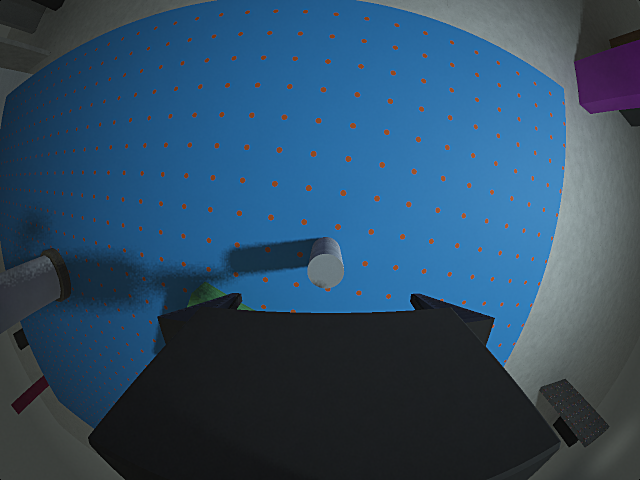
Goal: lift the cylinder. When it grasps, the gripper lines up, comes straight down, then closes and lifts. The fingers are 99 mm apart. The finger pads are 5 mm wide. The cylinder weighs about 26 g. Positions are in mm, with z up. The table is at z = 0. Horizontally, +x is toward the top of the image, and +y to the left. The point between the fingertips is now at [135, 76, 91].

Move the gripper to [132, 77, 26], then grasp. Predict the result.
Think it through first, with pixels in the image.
Open fingertips: [265, 266] and [384, 267]
Their height above the table: 26 mm
Way in: clear.
The fingers overlap it by 28 mm from their tips.
Width at the pads: 23 mm
Once gripped, the pads press on it about 15° from head-on.
Weight: about 26 g
Center of mass: [325, 259], 7 mm horizontally from the middle of where it's gripped
The pads can hold that.
Answer: It's held firmly, and lifts cleanly.
